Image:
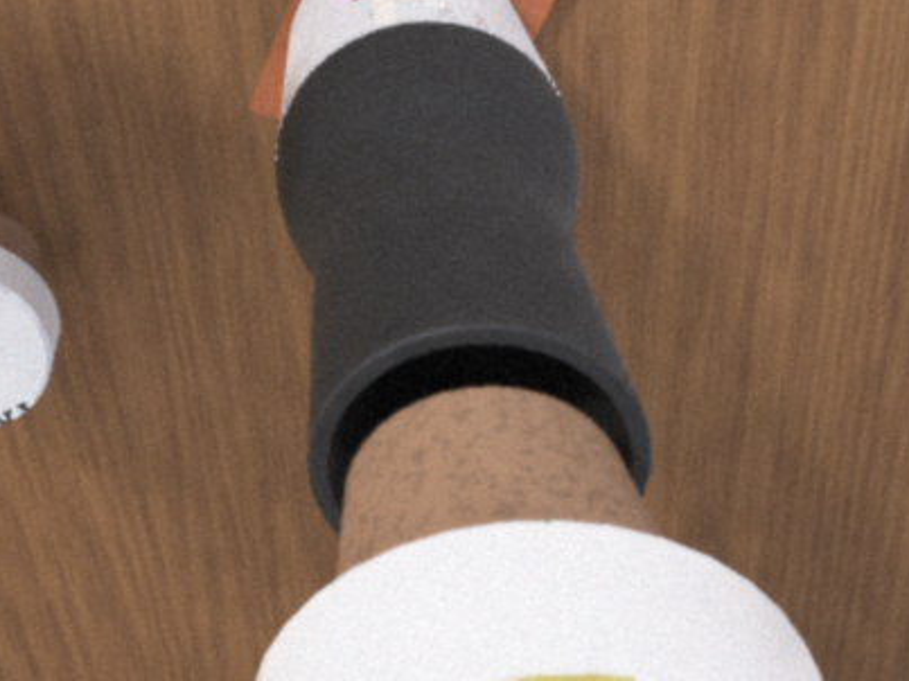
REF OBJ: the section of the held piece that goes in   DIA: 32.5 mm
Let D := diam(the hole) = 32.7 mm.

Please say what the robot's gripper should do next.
It's lined up and straight, so guide it straight in.
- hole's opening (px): (478, 468)
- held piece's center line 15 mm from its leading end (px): (506, 619)
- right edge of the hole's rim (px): (631, 448)
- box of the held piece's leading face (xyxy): [345, 387, 625, 601]
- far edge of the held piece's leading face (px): (502, 599)
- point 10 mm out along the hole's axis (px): (490, 538)
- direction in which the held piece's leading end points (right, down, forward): [0.05, -0.41, 0.91]
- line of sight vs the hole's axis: 42.2°
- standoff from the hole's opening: 5 mm
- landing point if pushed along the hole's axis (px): (478, 469)
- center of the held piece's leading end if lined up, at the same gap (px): (483, 499)
